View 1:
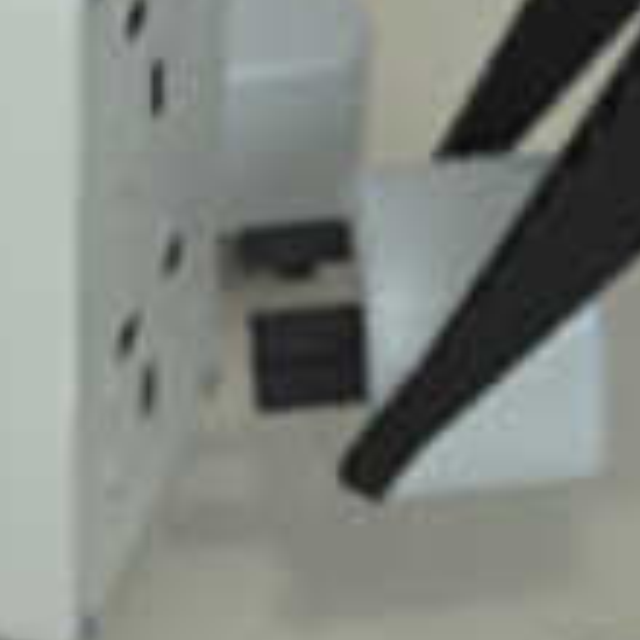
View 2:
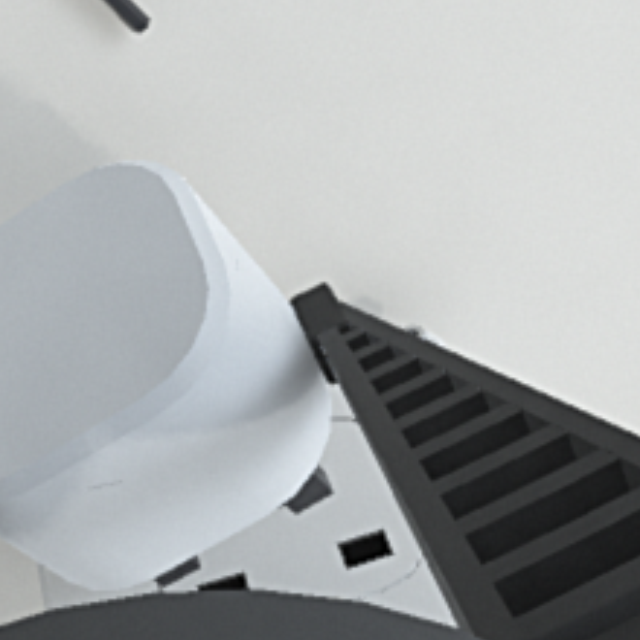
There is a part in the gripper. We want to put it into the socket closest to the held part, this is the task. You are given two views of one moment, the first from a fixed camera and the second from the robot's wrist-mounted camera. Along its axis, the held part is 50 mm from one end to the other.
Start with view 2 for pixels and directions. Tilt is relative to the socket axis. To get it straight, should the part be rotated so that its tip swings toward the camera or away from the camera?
Toward the camera
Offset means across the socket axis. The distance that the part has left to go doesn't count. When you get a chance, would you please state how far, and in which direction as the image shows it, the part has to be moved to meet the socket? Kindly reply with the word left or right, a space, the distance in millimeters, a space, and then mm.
right 6.2 mm
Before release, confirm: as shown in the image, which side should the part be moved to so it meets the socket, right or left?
Right
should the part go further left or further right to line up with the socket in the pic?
further right
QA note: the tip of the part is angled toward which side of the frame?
Right
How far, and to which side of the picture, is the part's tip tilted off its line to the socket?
19° to the right
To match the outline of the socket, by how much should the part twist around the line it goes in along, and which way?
Clockwise, 2°.
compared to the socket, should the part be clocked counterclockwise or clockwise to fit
clockwise
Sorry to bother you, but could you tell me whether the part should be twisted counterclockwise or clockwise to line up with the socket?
Clockwise
